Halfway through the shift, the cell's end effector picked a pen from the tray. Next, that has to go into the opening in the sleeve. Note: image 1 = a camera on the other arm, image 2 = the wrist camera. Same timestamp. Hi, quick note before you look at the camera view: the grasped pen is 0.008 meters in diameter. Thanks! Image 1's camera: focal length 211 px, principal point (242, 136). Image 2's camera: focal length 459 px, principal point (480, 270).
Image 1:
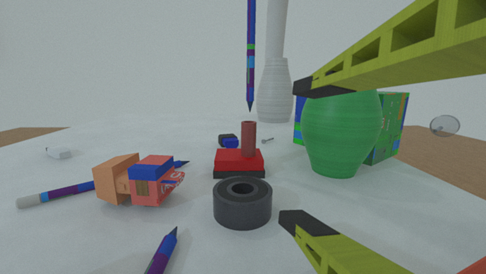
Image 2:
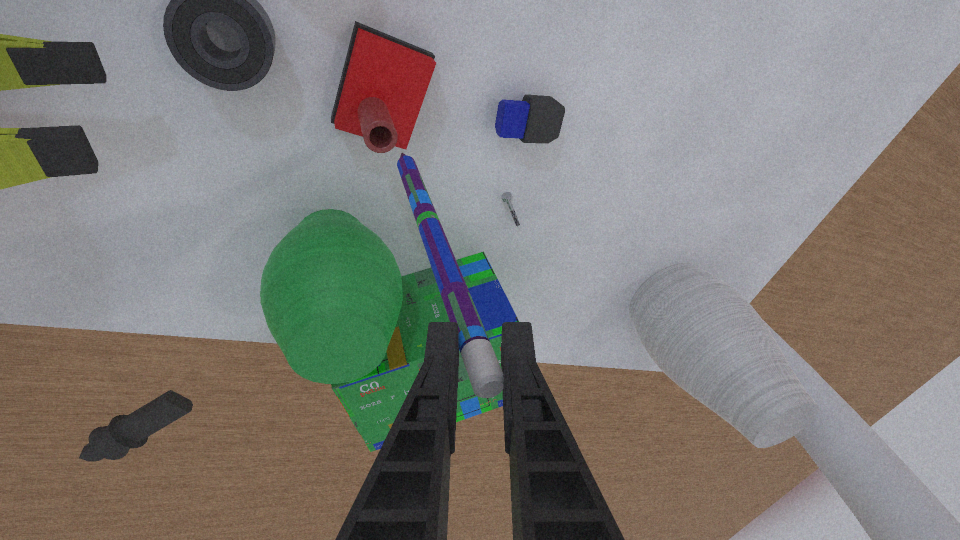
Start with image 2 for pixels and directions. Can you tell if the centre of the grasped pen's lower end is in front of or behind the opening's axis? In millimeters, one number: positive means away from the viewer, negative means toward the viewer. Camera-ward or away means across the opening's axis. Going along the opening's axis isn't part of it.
6.8

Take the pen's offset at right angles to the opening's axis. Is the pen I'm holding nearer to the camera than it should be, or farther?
It's farther than it should be.

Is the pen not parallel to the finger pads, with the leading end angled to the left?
Yes
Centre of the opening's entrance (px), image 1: (248, 121)
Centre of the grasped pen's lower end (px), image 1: (249, 112)
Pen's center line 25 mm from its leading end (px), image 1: (250, 87)
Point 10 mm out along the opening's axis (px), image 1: (249, 111)
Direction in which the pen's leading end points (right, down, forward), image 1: [-0.01, 0.97, 0.25]
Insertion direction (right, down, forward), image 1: [-0.01, 0.97, 0.25]
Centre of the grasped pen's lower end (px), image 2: (402, 153)
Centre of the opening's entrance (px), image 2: (380, 137)
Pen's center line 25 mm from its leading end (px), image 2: (411, 178)
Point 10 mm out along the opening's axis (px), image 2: (383, 146)
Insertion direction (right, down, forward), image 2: [-0.28, -0.59, 0.75]
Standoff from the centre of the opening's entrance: 7.9 mm
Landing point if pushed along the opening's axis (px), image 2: (399, 146)
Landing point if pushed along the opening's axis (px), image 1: (249, 120)

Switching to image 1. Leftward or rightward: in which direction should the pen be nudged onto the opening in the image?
Leftward

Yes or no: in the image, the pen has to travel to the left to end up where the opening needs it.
Yes
